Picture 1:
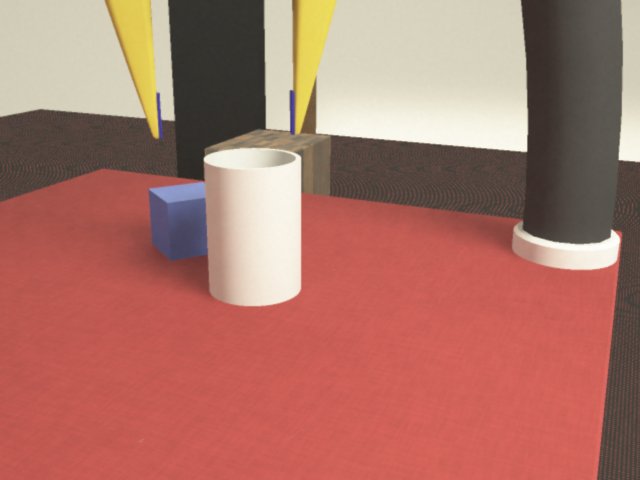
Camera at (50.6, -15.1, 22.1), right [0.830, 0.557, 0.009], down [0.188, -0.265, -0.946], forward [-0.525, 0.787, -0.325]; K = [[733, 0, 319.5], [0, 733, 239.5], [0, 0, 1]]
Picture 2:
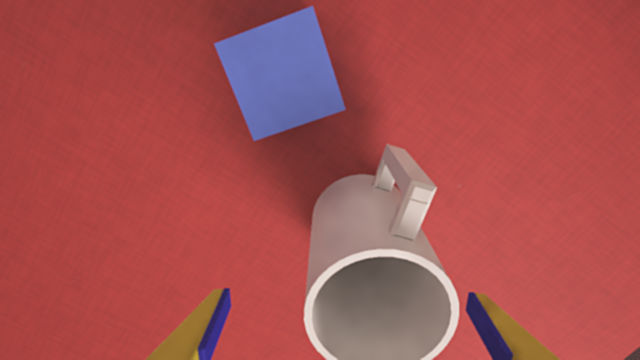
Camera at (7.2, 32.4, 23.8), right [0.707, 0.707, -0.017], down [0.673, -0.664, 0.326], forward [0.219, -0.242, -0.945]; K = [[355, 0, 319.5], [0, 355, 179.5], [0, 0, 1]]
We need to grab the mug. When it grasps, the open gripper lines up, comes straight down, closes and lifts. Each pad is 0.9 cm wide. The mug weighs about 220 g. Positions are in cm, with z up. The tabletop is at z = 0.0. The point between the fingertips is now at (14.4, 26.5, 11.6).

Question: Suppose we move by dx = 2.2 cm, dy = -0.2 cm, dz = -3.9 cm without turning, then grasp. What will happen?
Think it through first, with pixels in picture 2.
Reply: Open fingertips: (279, 277) and (461, 280)
Their height above the table: 7.8 cm
Way in: clear.
The fingers overlap it by 2.5 cm from their tips.
Width at the pads: 7.0 cm
Once gripped, the pads press on it head-on.
Weight: about 220 g
Center of mass: (370, 243), 0.4 cm horizontally from the middle of where it's gripped
The pads can hold that.
Answer: It's held firmly, and lifts cleanly.

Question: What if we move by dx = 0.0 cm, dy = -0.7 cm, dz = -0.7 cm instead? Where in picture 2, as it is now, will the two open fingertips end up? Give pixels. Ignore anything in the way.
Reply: (224, 296) and (447, 299)

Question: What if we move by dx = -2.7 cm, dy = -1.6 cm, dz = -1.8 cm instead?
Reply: (171, 256) and (384, 259)

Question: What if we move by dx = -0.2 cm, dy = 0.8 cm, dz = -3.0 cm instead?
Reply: (254, 244) and (454, 247)

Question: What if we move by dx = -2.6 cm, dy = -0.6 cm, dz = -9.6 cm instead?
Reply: (231, 184) and (378, 186)
